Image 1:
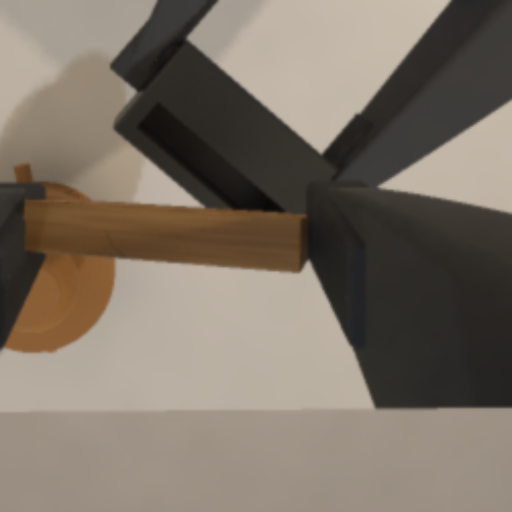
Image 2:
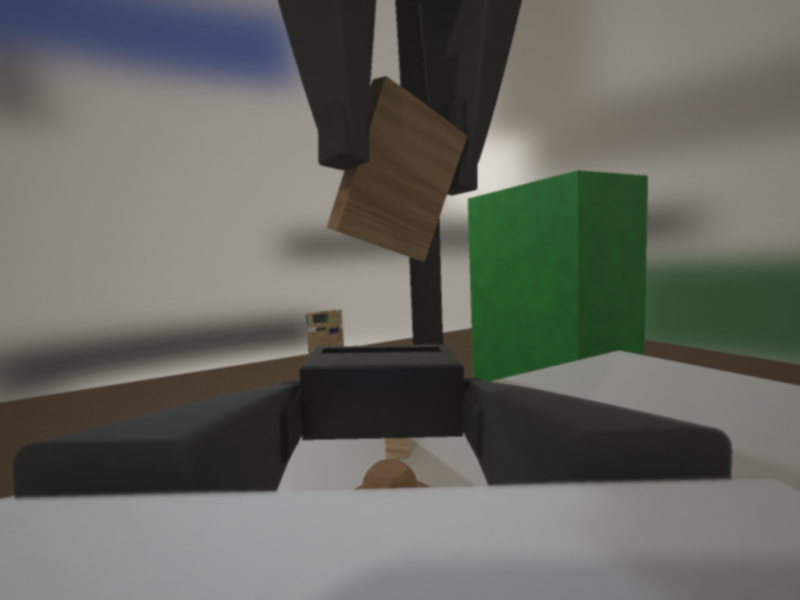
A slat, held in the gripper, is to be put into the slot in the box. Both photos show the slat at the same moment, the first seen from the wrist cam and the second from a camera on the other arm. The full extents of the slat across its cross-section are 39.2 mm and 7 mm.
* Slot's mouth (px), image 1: (211, 169)
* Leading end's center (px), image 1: (210, 226)
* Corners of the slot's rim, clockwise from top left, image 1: (157, 101), (285, 211), (264, 237), (136, 127)
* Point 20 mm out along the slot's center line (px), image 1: (219, 186)
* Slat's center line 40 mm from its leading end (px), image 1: (167, 233)
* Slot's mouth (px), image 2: (381, 349)
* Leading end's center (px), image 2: (379, 246)
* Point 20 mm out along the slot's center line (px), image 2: (380, 291)
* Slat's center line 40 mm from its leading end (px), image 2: (416, 131)
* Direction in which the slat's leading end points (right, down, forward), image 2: [-0.32, 0.94, 0.10]
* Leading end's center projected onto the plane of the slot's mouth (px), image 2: (380, 346)
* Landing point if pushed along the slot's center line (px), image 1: (197, 189)
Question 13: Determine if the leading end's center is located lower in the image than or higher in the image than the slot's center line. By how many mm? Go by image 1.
Lower, 5 mm
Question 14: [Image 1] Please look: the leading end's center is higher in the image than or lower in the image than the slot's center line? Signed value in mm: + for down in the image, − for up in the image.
5
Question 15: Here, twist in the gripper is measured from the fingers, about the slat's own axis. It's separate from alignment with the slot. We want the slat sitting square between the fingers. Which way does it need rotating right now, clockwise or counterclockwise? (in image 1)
It needs rotating counterclockwise, by 4°.
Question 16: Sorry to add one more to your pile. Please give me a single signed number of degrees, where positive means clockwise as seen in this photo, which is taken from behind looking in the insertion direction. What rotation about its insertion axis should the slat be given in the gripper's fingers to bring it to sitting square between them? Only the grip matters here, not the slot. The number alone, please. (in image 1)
-4
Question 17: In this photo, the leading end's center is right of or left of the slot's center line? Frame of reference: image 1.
Left
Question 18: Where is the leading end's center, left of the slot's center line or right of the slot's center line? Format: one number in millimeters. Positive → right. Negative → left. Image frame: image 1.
-3
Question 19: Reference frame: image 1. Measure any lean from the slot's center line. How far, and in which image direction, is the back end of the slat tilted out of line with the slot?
14° to the left
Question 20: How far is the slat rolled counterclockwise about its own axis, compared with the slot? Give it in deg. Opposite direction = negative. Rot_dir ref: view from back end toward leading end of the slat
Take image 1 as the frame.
38
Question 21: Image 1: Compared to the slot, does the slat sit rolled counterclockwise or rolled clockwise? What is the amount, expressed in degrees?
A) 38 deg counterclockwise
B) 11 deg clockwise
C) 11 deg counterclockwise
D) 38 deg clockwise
A
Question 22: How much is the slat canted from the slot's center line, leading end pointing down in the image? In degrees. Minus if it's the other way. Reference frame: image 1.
13
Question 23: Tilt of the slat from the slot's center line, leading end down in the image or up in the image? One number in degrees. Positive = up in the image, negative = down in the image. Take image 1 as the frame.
-13
